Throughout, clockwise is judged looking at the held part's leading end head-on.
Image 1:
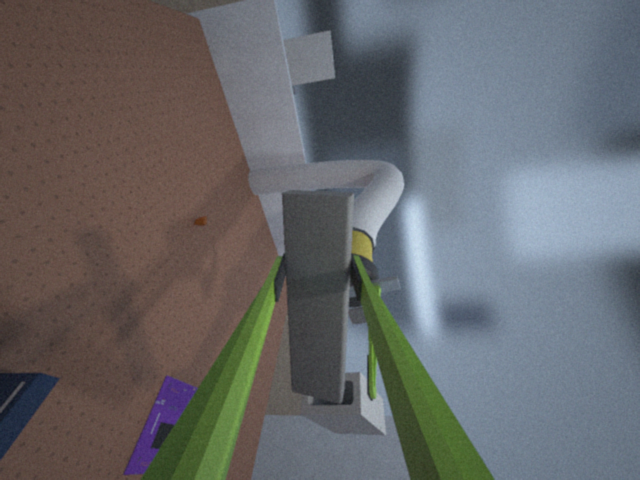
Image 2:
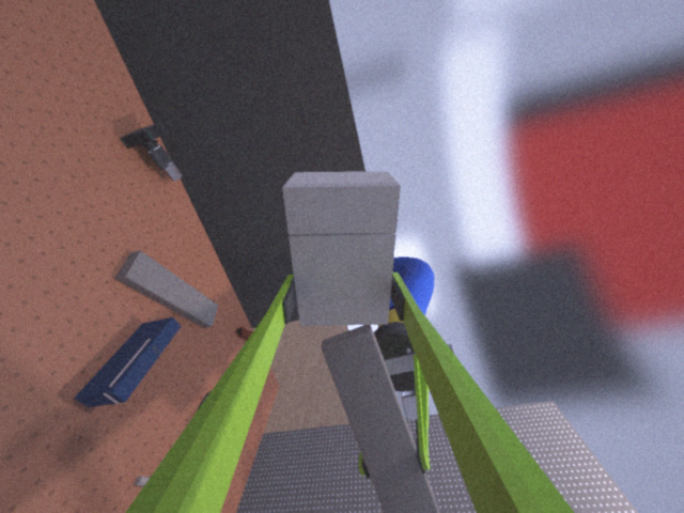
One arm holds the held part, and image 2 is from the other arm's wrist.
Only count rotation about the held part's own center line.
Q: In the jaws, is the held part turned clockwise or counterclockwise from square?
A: Counterclockwise

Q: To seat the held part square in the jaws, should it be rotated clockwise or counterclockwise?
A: Clockwise
